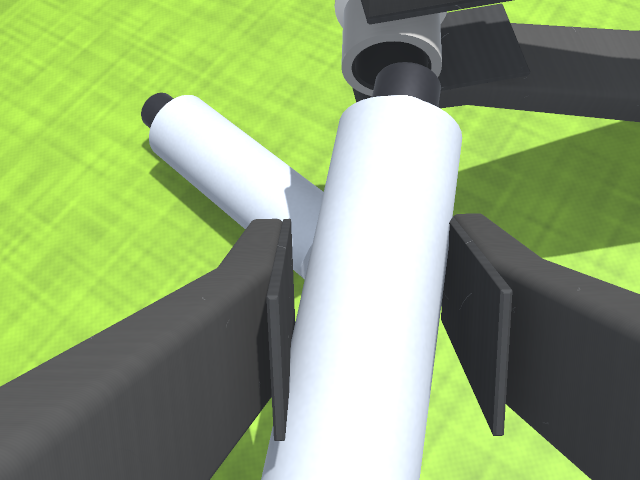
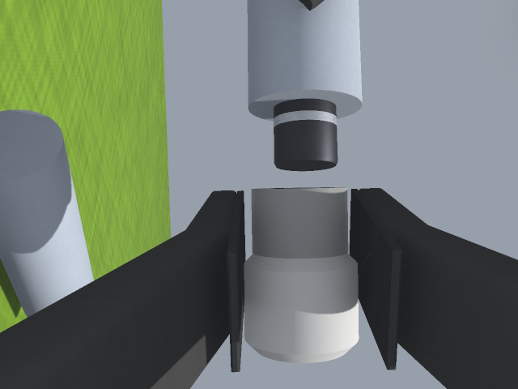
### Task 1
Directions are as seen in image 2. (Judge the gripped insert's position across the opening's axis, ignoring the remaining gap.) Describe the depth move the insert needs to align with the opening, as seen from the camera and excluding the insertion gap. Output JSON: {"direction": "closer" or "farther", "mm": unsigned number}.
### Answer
{"direction": "farther", "mm": 2}

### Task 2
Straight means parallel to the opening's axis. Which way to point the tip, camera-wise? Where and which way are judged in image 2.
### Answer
Away from the camera.

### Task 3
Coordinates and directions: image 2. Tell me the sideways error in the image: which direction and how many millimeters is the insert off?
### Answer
Right, 1 mm
